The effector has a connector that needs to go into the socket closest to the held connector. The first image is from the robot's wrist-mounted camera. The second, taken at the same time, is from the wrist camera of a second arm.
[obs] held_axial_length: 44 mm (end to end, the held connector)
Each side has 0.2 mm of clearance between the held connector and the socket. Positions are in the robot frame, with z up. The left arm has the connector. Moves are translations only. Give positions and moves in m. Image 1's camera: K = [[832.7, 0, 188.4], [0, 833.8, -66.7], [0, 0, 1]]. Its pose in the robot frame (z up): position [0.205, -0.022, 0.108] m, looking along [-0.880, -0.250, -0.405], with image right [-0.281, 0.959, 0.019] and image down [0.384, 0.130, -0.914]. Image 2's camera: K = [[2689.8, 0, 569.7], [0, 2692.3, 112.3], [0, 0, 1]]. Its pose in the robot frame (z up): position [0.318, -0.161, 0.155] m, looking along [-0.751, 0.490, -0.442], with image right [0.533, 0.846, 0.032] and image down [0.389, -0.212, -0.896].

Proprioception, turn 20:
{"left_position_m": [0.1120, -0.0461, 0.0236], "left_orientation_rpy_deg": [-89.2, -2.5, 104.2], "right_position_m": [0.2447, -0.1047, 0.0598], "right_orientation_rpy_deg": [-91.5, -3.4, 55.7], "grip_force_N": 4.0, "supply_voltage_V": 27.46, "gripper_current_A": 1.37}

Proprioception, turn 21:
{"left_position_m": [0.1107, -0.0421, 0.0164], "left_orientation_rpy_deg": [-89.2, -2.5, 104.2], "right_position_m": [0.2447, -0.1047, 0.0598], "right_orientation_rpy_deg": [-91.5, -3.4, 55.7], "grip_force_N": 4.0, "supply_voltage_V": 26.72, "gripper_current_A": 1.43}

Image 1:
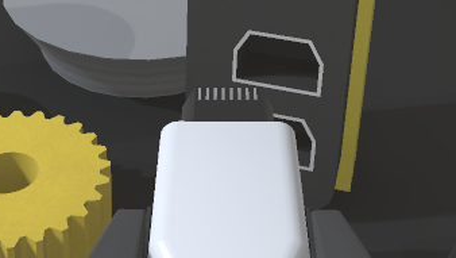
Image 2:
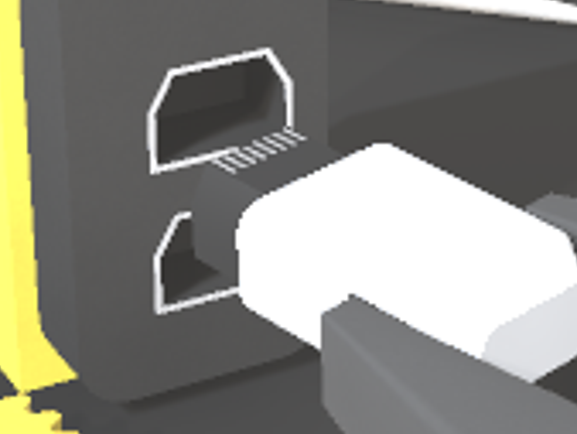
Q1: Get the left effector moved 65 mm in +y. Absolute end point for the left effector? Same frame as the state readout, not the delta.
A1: [0.1107, 0.0229, 0.0164]
